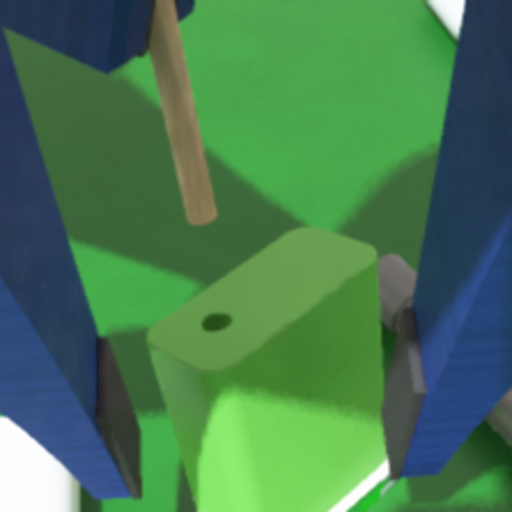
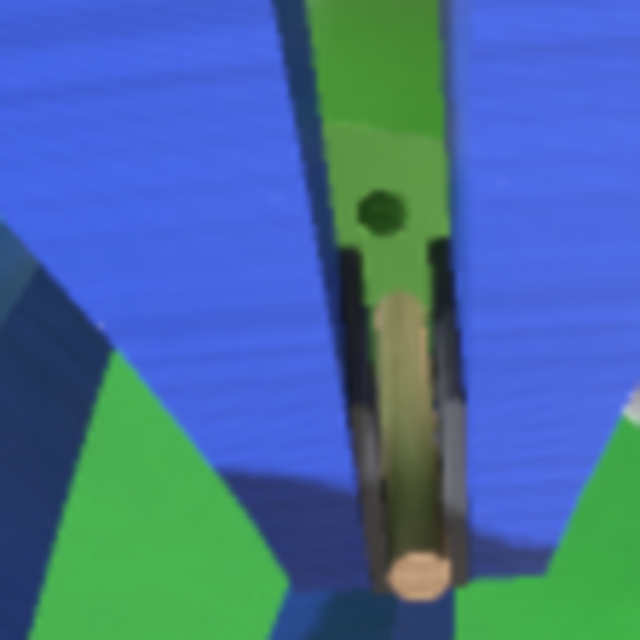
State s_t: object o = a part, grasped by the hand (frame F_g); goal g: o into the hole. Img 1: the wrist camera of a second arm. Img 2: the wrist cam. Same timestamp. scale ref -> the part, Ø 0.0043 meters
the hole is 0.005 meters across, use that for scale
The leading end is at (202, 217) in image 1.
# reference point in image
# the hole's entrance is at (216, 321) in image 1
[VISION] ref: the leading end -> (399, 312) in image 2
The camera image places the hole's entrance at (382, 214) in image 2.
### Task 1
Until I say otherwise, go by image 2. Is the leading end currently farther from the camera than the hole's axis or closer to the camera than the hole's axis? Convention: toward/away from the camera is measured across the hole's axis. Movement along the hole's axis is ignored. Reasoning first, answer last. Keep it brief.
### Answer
Image 2: leading end at (399, 312), hole at (382, 214)
Image 1: leading end at (202, 217), hole at (216, 321)
Let g be the gap along the axis, d the offset away from image 2's camera, and s the offset to the right in image 2
s ≈ 0.8 mm
In image 2 it looks 9.0 mm out along the axis: 0.45 g + 0.89 d = 9.0
In image 1 it looks 15.0 mm out along the axis: 0.83 g - 0.34 d + 0.43 s = 15.0
Solving: g = 18.1 mm, d = 1.0 mm
Final answer: Farther
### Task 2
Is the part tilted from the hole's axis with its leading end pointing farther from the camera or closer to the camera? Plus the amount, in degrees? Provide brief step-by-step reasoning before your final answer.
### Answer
Leading end at (399, 312)
30 mm back along its center line: (414, 505)
If it were straight, that would be at (414, 506)
The difference has a component of 1.3 px closer to the camera
At about 10.55 px/mm, that's 1.3 / 10.55 = 0.1 mm
Its tail end leans asin(0.1 / 30) = 0° that way
Final answer: 0°
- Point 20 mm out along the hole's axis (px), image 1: (190, 206)
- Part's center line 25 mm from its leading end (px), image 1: (162, 32)
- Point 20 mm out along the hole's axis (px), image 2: (390, 314)
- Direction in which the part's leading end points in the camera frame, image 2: [0.02, -0.66, 0.75]
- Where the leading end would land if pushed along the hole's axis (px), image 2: (391, 223)
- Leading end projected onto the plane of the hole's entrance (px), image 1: (224, 319)
